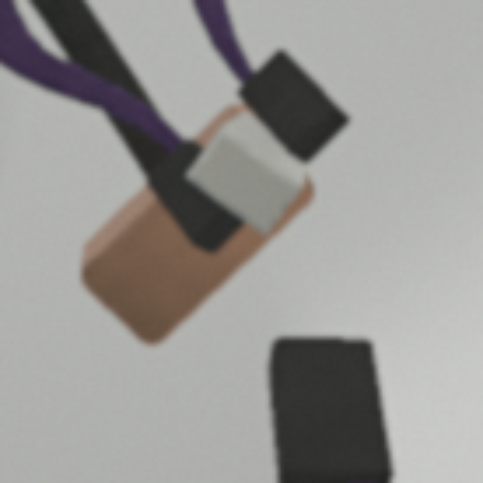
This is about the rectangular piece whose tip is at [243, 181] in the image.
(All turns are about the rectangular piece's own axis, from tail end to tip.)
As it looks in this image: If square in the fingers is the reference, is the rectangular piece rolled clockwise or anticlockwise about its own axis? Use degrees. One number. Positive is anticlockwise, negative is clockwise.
9.6
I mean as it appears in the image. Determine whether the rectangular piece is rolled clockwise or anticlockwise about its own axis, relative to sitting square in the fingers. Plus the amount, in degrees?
anticlockwise, 9.6°
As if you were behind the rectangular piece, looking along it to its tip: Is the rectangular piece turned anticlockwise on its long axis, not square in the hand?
no
